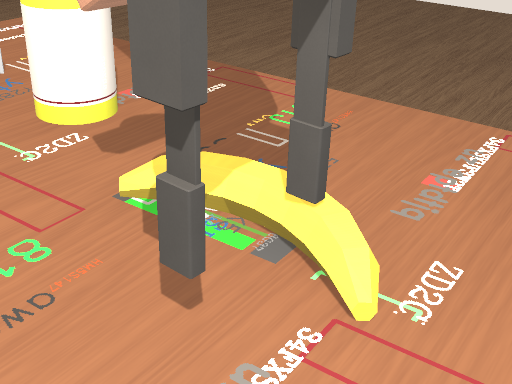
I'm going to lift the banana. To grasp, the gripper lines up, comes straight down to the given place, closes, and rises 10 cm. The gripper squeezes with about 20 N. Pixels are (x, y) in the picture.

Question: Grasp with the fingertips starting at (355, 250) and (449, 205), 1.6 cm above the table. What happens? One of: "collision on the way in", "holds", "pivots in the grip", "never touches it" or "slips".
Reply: collision on the way in
